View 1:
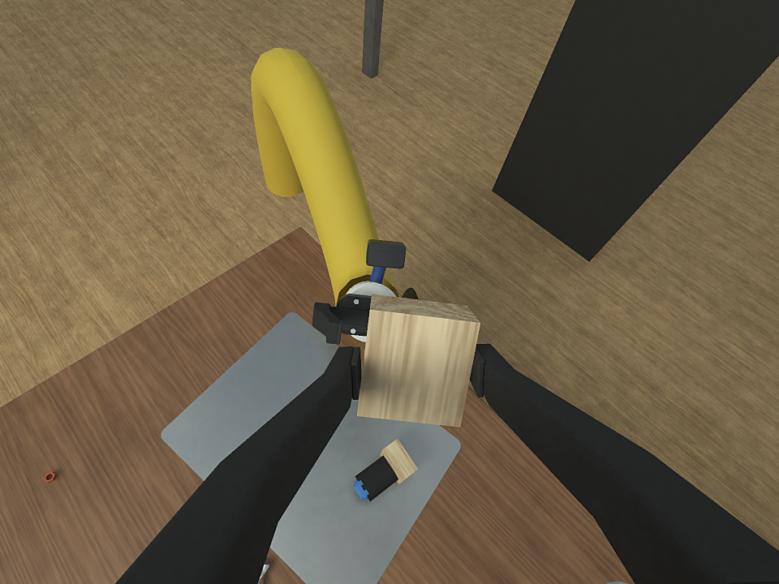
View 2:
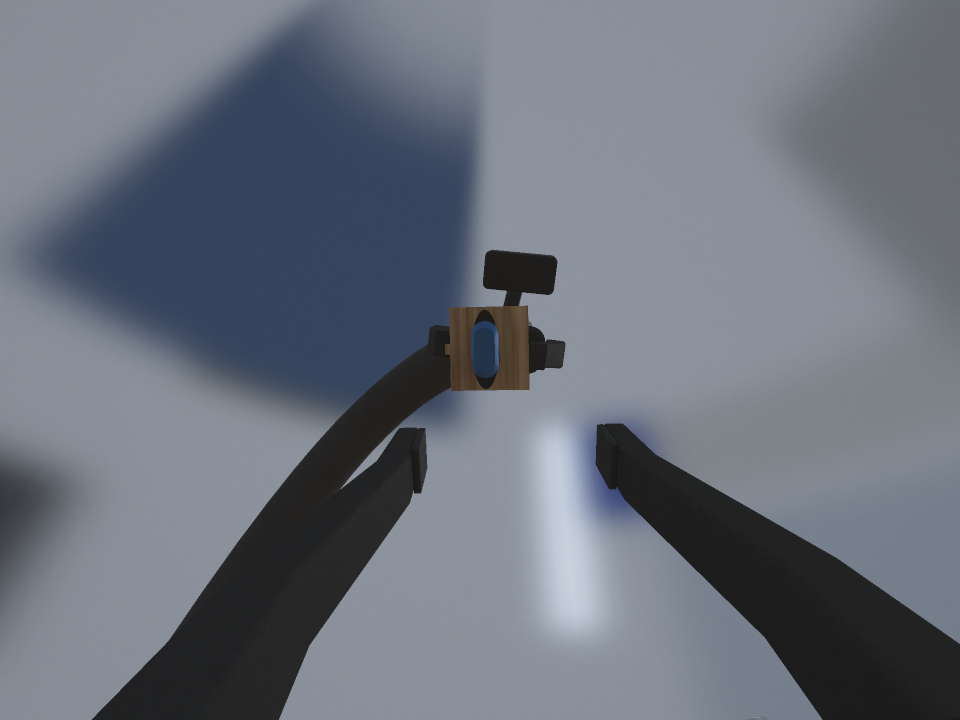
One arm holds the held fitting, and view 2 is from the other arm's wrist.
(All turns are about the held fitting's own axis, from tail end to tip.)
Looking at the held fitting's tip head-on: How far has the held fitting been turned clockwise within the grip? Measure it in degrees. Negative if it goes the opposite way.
-9
